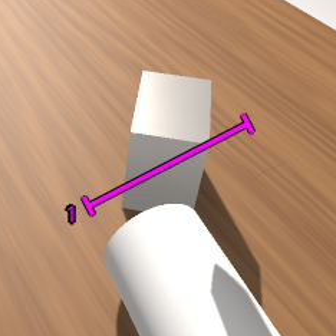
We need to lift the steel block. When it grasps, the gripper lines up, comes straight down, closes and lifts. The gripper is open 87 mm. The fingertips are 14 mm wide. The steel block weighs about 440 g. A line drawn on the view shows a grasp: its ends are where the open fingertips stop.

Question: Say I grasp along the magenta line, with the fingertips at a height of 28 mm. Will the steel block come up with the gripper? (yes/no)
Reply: no
